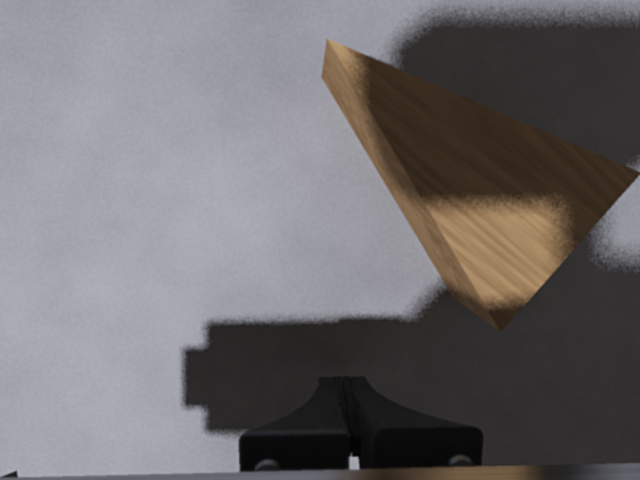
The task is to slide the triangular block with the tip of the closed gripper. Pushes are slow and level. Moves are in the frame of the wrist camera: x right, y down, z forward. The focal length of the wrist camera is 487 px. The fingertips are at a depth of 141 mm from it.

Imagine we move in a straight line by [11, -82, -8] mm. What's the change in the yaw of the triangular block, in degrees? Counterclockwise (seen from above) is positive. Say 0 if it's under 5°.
-32

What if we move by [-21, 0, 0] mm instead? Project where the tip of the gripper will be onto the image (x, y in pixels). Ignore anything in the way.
[269, 383]

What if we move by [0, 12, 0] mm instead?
[342, 423]

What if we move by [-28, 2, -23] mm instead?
[232, 421]
